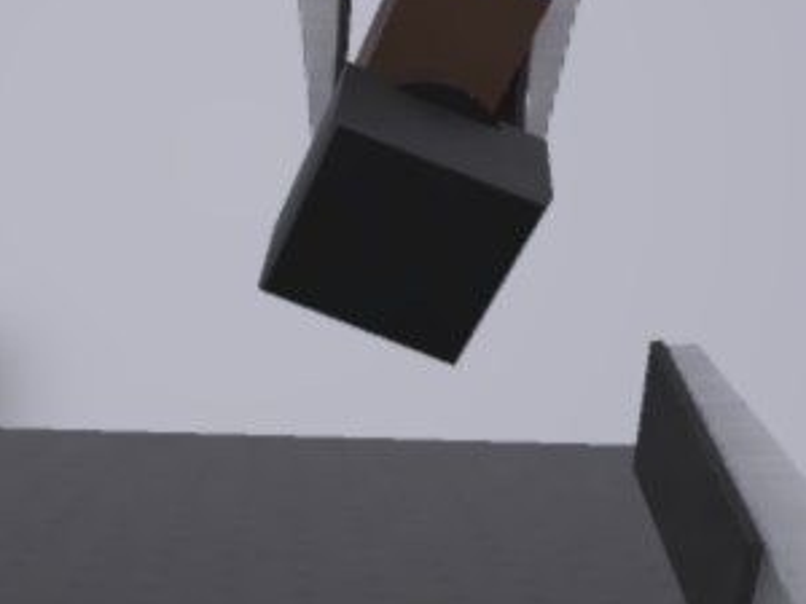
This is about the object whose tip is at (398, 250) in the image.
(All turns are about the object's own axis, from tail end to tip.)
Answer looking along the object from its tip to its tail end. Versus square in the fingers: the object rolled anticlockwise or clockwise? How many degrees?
19° clockwise

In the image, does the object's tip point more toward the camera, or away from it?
Toward
